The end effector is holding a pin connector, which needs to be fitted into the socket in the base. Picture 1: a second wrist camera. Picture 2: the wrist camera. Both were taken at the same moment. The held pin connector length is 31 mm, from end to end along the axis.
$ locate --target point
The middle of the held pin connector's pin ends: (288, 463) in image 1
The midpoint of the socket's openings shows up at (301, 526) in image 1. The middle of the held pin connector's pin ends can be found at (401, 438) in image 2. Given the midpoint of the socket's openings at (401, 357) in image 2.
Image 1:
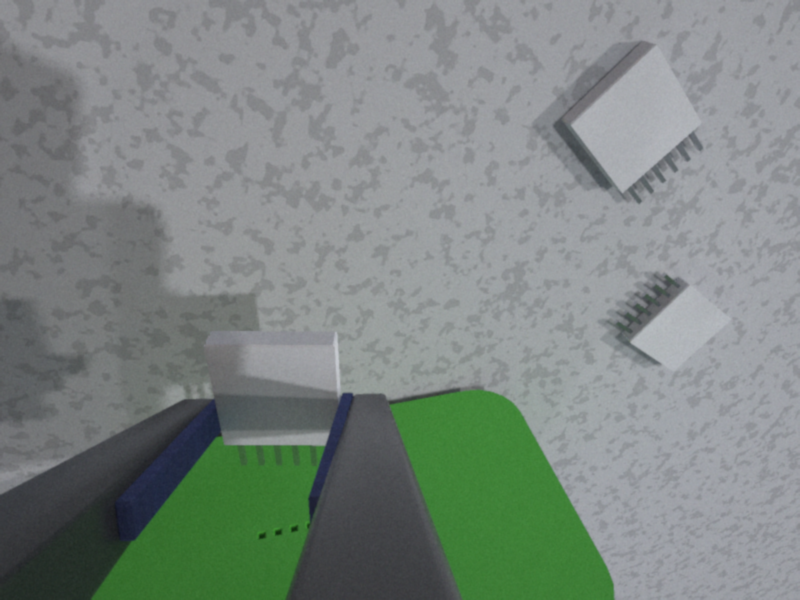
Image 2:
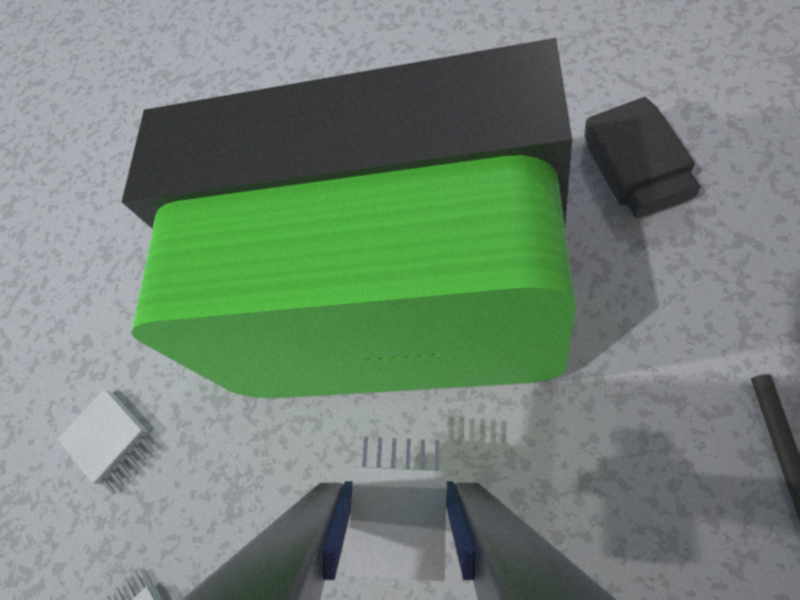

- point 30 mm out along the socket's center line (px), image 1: (281, 432)
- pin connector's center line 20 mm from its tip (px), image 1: (278, 387)
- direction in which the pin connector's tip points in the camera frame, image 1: [-0.01, 0.85, 0.53]
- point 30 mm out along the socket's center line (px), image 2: (402, 476)
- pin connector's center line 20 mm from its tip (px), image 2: (397, 525)
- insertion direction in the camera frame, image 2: [0.00, -0.91, 0.42]
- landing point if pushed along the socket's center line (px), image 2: (401, 357)
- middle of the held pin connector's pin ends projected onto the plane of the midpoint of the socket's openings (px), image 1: (302, 526)
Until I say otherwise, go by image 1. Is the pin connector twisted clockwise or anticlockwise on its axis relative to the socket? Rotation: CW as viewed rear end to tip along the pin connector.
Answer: clockwise
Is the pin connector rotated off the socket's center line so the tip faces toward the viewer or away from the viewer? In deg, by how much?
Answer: 1 degree toward
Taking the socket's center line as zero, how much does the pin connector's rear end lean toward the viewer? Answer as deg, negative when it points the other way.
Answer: -1
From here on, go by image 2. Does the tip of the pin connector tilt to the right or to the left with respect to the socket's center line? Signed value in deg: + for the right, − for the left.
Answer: 3
